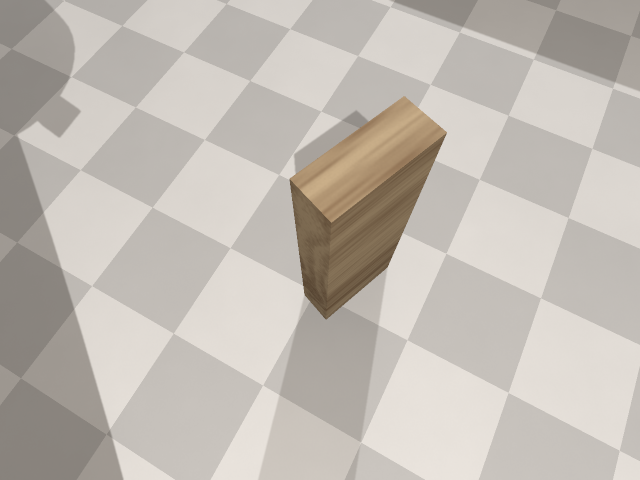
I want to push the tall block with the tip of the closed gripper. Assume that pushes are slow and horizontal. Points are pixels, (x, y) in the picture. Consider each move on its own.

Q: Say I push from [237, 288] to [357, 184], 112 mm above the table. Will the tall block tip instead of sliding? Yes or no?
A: Yes

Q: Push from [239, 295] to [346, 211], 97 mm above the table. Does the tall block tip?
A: Yes
